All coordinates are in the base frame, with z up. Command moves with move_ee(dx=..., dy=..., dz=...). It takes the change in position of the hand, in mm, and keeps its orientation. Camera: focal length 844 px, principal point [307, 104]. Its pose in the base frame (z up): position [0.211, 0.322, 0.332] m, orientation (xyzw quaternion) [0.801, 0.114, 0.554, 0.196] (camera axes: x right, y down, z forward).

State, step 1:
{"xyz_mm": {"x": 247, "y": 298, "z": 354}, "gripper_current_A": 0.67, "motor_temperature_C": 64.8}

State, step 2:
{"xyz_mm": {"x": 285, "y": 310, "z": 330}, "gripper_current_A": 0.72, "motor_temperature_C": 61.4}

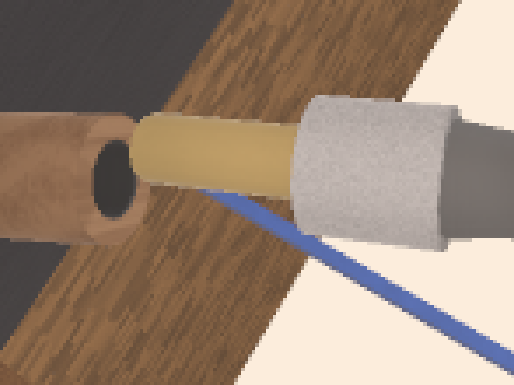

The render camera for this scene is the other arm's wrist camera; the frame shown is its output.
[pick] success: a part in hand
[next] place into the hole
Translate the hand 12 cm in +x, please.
move_ee(dx=120, dy=0, dz=0)
